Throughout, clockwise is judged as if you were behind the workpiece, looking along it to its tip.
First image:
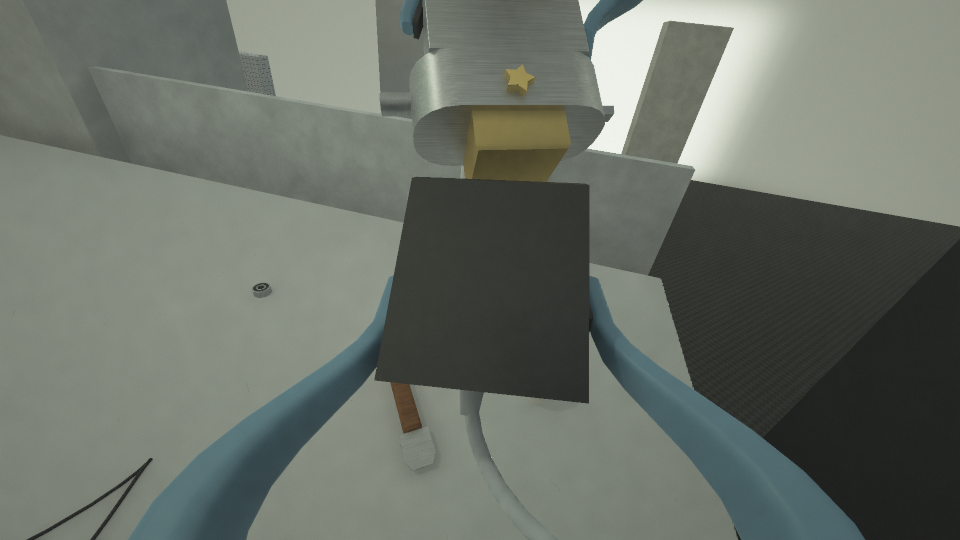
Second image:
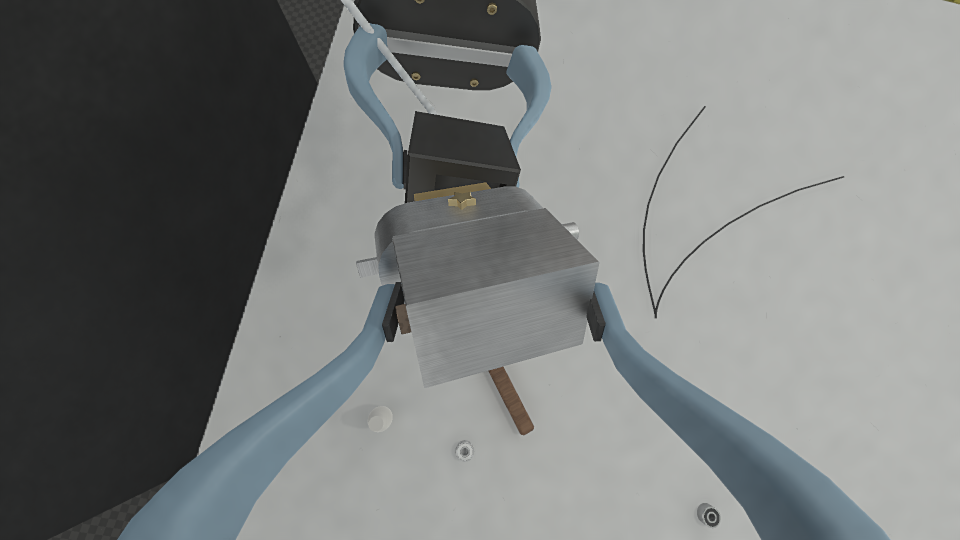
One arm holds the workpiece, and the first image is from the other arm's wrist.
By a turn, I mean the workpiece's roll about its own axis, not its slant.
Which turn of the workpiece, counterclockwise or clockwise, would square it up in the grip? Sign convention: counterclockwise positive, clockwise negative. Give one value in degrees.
-0.6
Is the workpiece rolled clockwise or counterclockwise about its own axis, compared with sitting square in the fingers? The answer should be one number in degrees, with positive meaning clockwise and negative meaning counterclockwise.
-0.6
